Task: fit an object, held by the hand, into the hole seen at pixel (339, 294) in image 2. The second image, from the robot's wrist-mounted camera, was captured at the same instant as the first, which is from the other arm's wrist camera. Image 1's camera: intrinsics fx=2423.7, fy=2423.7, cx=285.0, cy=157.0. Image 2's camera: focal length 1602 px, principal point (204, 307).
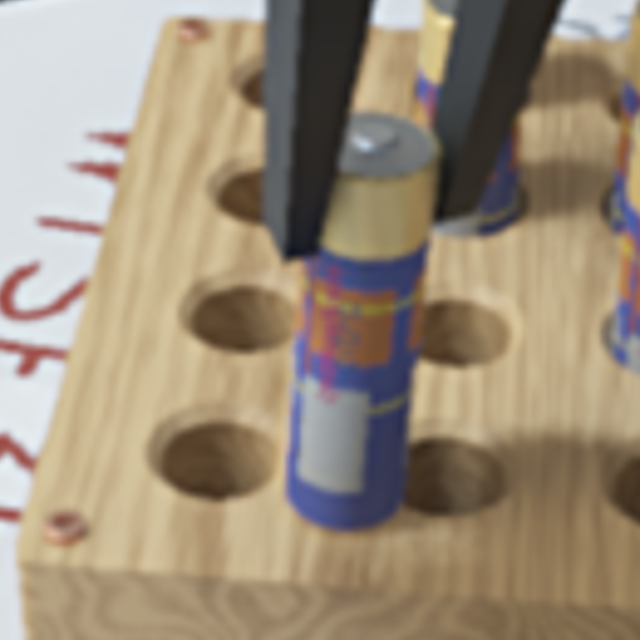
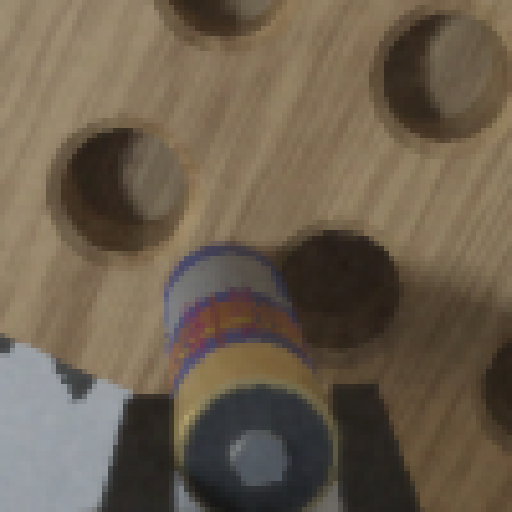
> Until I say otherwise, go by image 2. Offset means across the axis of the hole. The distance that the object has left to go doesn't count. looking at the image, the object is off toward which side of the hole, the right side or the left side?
the left side

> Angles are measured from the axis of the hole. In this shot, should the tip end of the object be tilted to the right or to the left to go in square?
It should be tilted to the right.

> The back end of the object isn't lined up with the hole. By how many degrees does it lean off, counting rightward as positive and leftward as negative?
+3°

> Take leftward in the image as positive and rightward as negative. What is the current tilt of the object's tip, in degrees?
3°
